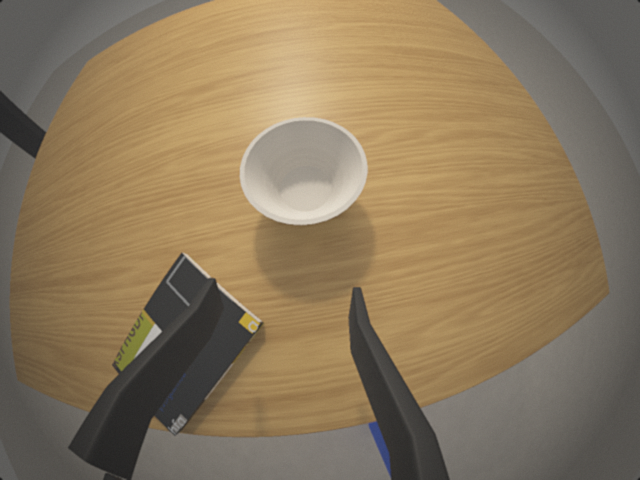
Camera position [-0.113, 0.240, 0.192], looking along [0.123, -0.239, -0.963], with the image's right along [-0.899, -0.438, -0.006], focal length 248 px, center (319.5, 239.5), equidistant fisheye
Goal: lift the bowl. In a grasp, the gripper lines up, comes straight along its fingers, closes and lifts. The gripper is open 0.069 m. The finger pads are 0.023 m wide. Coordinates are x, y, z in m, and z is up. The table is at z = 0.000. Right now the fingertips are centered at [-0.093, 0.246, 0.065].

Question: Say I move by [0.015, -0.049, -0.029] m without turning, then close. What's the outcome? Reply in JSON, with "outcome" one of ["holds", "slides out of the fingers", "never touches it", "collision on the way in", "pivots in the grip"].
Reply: {"outcome": "slides out of the fingers"}

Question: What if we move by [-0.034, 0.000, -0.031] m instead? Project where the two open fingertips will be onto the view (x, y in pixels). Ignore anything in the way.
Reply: [284, 322] and [392, 325]

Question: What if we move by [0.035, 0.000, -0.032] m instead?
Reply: [199, 273] and [295, 280]

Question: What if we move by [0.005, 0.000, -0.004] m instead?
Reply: [215, 290] and [340, 299]

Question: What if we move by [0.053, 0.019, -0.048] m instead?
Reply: [181, 285] and [263, 294]

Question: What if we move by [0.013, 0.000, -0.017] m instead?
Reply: [214, 286] and [326, 295]

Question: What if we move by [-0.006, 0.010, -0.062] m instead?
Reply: [251, 314] and [342, 320]
